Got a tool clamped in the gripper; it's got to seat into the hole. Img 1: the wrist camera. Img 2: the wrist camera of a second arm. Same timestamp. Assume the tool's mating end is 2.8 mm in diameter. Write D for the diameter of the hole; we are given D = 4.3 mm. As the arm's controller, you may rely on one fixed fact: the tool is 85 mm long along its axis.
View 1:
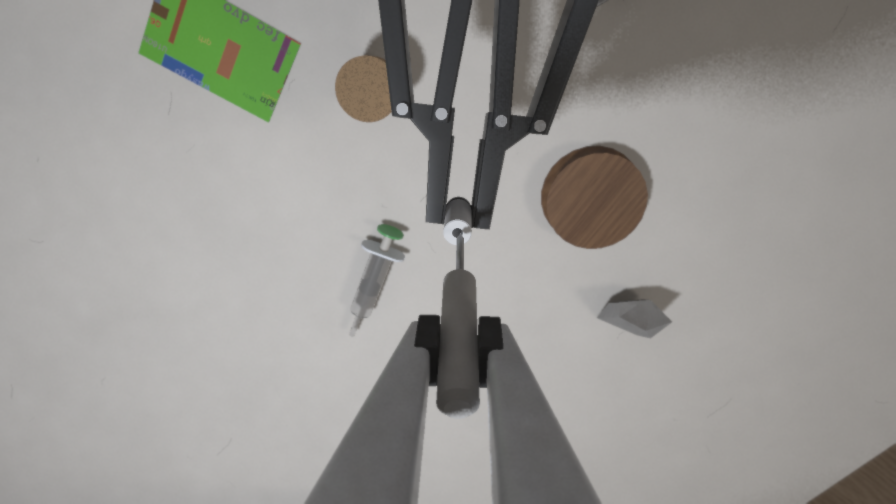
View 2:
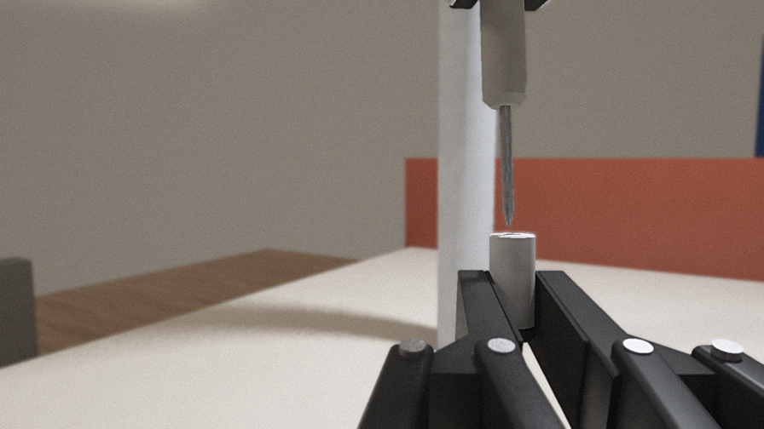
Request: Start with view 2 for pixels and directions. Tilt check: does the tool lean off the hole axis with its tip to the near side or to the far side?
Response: Near side

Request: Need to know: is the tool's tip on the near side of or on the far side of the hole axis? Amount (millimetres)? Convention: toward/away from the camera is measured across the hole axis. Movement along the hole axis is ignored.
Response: Near side, 1 mm

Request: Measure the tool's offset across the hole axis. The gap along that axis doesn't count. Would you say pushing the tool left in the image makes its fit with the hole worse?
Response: Yes

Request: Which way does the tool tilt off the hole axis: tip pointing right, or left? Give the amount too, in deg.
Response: Right, 2.3 deg

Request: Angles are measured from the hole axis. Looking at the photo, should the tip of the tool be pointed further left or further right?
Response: It should be pointed further left.
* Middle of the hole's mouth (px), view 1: [457, 233]
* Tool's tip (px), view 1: [460, 233]
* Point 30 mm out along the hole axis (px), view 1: [456, 270]
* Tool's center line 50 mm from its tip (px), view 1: [459, 317]
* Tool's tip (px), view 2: [508, 228]
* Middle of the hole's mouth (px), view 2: [512, 234]
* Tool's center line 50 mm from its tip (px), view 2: [502, 29]
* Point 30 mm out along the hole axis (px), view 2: [513, 112]
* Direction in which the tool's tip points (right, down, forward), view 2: [0.02, 1.00, -0.07]
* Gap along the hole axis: 2 mm
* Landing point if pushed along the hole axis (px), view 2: [508, 234]
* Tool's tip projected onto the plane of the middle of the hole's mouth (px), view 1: [460, 231]
